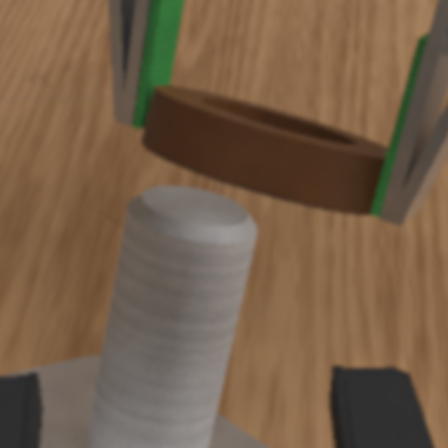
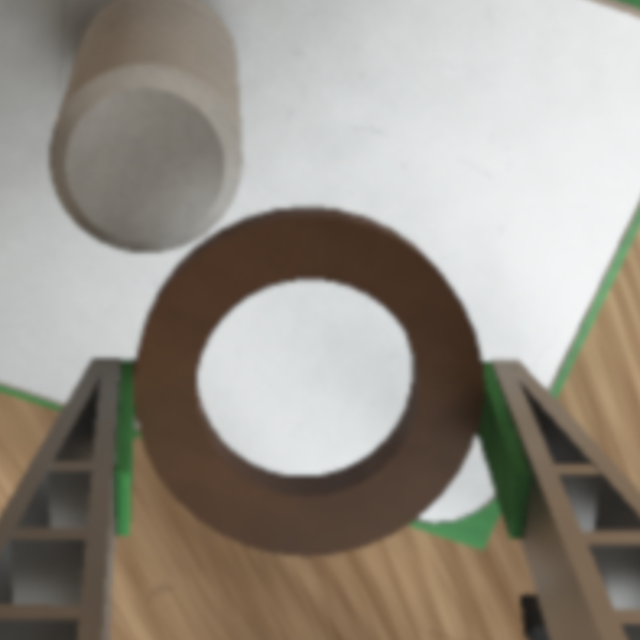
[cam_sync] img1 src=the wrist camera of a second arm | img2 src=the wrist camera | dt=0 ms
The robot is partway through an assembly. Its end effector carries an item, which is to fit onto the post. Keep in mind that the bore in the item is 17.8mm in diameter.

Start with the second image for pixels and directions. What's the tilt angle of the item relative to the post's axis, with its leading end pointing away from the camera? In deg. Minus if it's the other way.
10
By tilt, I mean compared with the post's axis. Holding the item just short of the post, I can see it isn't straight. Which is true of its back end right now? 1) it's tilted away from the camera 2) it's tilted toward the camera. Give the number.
2
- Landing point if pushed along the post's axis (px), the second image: [298, 324]
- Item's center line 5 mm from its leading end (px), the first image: [275, 132]
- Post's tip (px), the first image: [195, 205]
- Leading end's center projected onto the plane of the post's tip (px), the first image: [241, 268]
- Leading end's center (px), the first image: [262, 176]
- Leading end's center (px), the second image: [304, 372]
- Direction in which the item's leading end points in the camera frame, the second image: [0.05, -0.23, 0.97]
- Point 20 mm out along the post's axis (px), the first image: [227, 46]
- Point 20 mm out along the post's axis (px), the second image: [135, 240]
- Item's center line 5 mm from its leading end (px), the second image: [307, 386]
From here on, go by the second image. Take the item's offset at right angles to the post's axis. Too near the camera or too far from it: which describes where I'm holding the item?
Too far from it.
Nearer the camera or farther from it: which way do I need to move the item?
Nearer the camera.
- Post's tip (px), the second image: [144, 166]
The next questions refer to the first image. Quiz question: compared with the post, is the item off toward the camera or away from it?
Toward it
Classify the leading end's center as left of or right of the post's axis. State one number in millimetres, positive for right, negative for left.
7.1
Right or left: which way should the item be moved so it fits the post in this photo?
left
